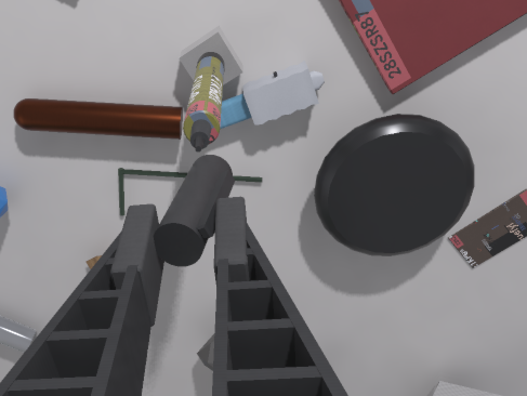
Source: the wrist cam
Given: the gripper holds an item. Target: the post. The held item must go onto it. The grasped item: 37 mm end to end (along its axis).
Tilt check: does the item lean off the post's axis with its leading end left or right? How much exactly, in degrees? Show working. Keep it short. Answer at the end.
Leading end at (212, 173)
30 mm back along its center line: (185, 228)
If it were straight, that would be at (207, 225)
The difference has a component of 21.7 px left
At about 4.22 px/mm, that's 21.7 / 4.22 = 5.1 mm
Its rear end leans asin(5.1 / 30) = 10° that way, so its leading end points right
Answer: 10° right

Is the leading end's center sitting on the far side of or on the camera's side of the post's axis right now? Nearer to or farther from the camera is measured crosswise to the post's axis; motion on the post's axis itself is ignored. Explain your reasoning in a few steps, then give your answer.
Leading end at (212, 173), post at (198, 149)
Gap along the axis ≈ 22.4 mm
Pushed straight on, it lands at (214, 144)
Its miss has a component of 6.8 px towards the camera
Scale that way ≈ 2.96 px/mm
Offset = 6.8 / 2.96 = 2.3 mm
Answer: Camera's side

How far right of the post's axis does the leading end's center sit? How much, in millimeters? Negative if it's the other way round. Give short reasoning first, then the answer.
Leading end at (212, 173), post at (198, 149)
Gap along the axis ≈ 22.4 mm
Pushed straight on, it lands at (214, 144)
Its miss has a component of 15.5 px right
Scale that way ≈ 3.15 px/mm
Offset = 15.5 / 3.15 = 4.9 mm
Answer: 4.9

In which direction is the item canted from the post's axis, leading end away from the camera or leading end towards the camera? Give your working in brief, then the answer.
Leading end at (212, 173)
30 mm back along its center line: (185, 228)
If it were straight, that would be at (207, 225)
The difference has a component of 6.6 px away from the camera
At about 3.66 px/mm, that's 6.6 / 3.66 = 1.8 mm
Its rear end leans asin(1.8 / 30) = 3° that way, so its leading end points towards the camera
Answer: Towards
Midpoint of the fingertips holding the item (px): (189, 228)
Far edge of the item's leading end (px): (209, 191)
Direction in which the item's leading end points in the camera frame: [0.24, -0.52, 0.82]
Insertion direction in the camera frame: [0.06, -0.50, 0.86]
